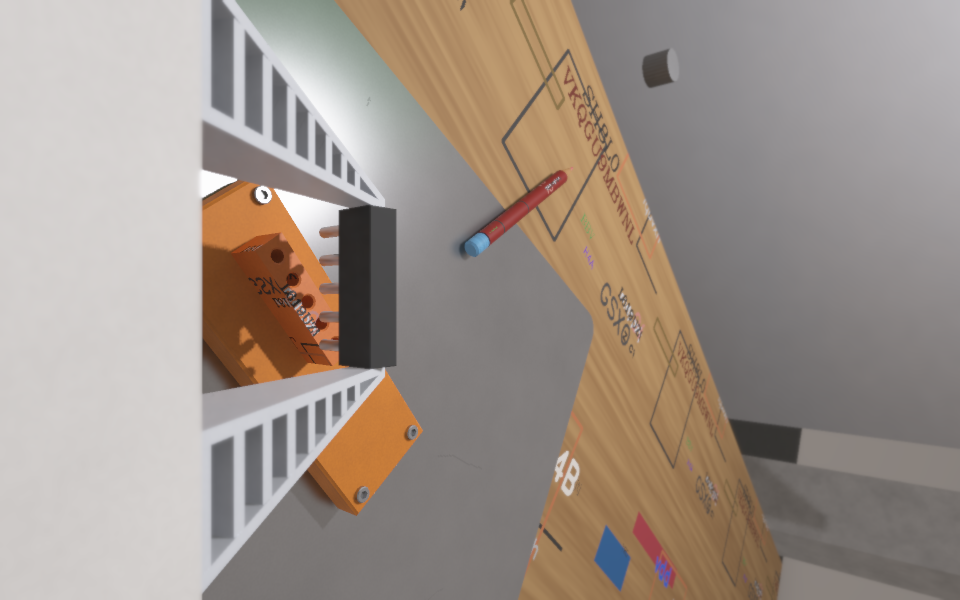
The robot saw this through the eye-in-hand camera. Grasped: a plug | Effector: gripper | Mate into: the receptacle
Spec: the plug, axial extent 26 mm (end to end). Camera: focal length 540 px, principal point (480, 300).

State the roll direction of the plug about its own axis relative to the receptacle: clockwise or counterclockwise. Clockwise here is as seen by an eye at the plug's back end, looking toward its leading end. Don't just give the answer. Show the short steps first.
Across its leading end, its midline runs from (323, 227) to (323, 349)
Matched to the receptacle, that would run from (290, 236) to (353, 336)
So it's rolled about 36° clockwise
Final answer: Clockwise

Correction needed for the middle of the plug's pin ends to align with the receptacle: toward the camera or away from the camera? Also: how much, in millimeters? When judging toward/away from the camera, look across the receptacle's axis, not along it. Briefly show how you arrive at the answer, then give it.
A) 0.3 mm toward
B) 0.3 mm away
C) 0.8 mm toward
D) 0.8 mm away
Leading end at (323, 288), receptacle at (308, 301)
Gap along the axis ≈ 6.7 mm
Pushed straight in, it lands at (310, 288)
Its miss has a component of 2.3 px away from the camera
Scale that way ≈ 3.01 px/mm
Offset = 2.3 / 3.01 = 0.8 mm
Final answer: C

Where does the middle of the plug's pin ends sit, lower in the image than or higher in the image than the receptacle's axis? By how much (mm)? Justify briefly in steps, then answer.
Leading end at (323, 288), receptacle at (308, 301)
Gap along the axis ≈ 6.7 mm
Pushed straight in, it lands at (310, 288)
Its miss has a component of 12.9 px up in the image
Scale that way ≈ 3.41 px/mm
Offset = 12.9 / 3.41 = 3.8 mm
Final answer: Higher, 3.8 mm

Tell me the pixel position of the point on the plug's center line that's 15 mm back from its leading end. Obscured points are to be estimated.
(356, 287)

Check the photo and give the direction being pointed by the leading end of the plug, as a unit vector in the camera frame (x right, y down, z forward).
[-0.77, 0.00, 0.64]
